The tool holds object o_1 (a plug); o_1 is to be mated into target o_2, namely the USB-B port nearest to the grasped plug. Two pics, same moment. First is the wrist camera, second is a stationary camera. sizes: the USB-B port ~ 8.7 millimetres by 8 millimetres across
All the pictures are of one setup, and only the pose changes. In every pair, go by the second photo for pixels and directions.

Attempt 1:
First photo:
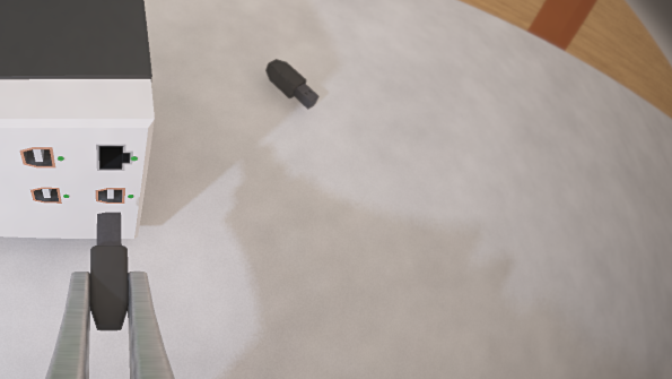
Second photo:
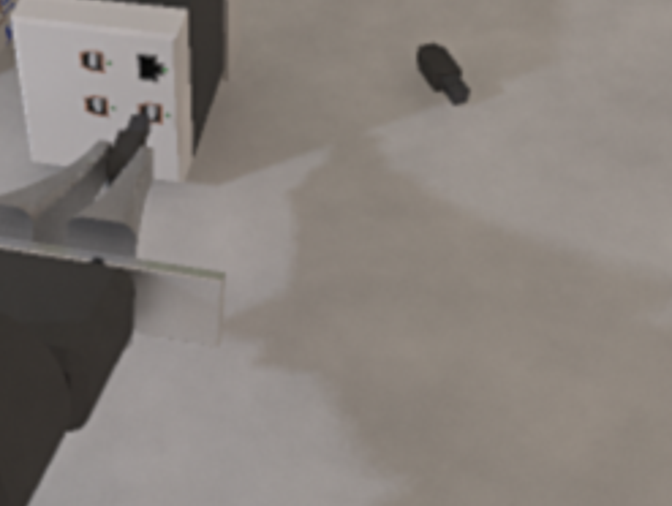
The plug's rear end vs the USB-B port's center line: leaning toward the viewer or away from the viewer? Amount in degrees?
0 degrees
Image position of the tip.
(141, 120)
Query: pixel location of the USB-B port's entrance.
(150, 112)
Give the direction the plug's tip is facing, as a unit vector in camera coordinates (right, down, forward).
[0.27, -0.67, 0.69]
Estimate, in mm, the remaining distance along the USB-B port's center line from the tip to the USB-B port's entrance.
11 mm

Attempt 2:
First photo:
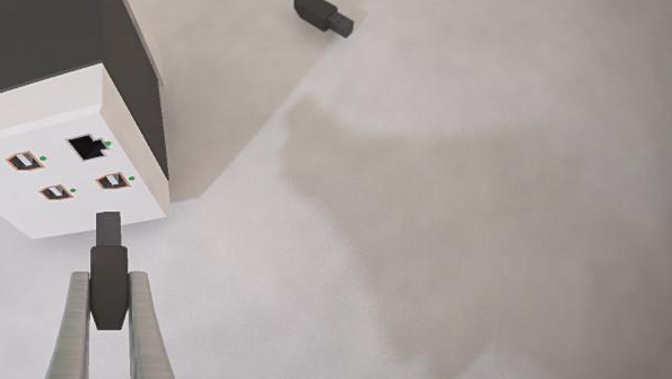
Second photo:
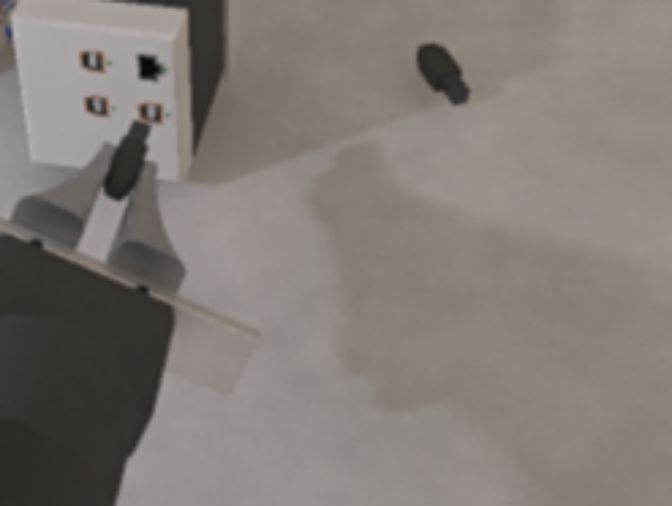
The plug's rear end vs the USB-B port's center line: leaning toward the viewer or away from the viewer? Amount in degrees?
0 degrees
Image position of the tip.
(140, 128)
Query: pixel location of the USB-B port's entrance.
(150, 112)
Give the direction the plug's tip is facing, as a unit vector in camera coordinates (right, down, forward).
[0.27, -0.67, 0.69]
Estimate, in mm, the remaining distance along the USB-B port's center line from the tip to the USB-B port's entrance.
15 mm

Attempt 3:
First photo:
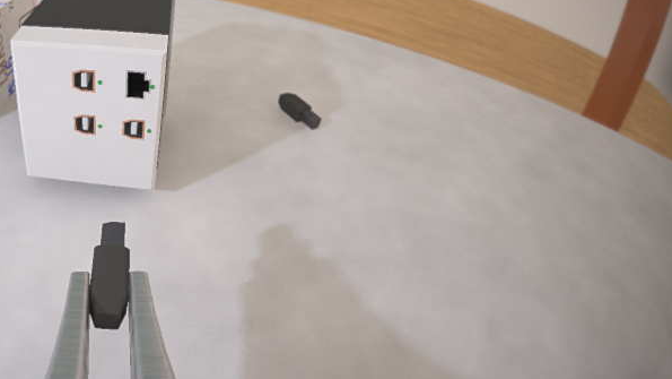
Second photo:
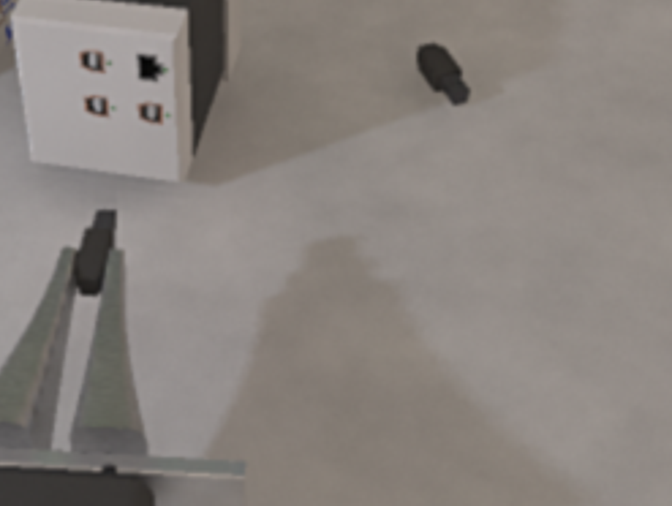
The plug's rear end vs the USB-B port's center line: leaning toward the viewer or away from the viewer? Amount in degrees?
4 degrees toward
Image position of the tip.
(106, 216)
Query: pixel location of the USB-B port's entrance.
(150, 112)
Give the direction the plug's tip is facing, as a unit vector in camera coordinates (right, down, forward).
[0.18, -0.65, 0.74]
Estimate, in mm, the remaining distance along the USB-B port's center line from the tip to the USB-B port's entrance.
61 mm

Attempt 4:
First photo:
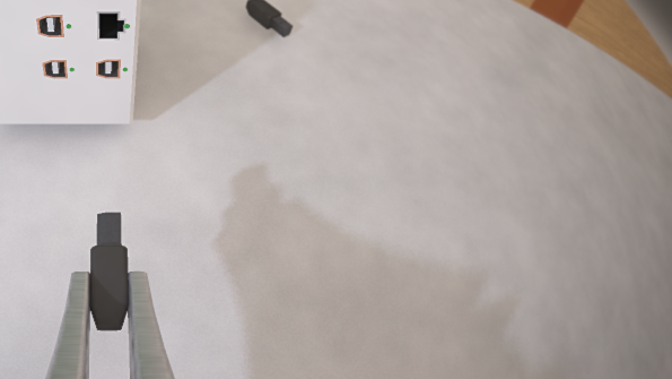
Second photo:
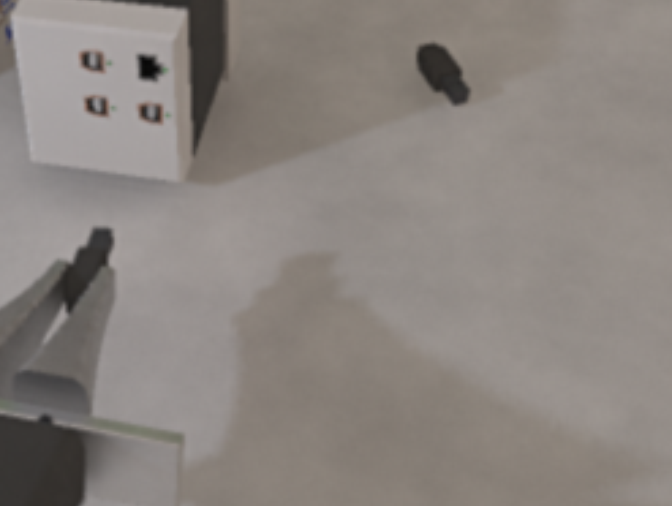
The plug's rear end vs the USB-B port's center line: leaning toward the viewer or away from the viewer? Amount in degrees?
0 degrees
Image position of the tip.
(103, 234)
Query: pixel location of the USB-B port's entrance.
(150, 112)
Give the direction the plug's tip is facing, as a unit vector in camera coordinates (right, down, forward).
[0.27, -0.67, 0.69]
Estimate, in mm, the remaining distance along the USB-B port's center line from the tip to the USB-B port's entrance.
66 mm
